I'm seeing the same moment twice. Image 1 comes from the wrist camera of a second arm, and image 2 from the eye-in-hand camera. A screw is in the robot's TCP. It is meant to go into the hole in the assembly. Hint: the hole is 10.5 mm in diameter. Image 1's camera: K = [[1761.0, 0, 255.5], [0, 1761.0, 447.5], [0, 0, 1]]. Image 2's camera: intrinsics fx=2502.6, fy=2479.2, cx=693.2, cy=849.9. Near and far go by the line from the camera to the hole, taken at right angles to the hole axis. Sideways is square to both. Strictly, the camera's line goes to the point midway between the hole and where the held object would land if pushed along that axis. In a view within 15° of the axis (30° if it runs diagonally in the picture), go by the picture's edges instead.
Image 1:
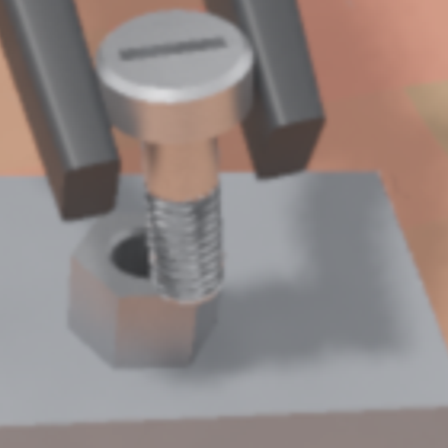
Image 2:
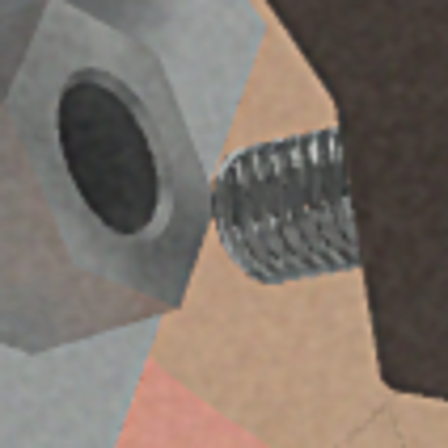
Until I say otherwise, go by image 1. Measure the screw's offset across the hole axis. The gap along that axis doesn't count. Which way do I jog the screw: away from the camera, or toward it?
away

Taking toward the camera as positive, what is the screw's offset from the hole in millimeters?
9.4 mm

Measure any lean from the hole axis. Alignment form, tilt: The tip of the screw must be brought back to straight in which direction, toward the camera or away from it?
The tip must be brought back 2° toward the camera.

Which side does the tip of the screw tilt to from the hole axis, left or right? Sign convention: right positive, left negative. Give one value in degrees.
8
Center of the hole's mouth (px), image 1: (148, 252)
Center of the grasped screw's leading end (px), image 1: (188, 281)
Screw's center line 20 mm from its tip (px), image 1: (180, 161)
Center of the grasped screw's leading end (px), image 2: (254, 217)
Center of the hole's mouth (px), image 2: (117, 155)
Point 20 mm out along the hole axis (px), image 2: (361, 69)
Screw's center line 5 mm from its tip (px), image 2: (309, 205)
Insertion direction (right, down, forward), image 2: [-0.89, 0.16, 0.44]
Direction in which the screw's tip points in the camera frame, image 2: [-0.87, 0.03, 0.50]
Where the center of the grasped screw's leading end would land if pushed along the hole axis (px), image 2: (219, 228)
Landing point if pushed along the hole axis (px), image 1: (186, 299)
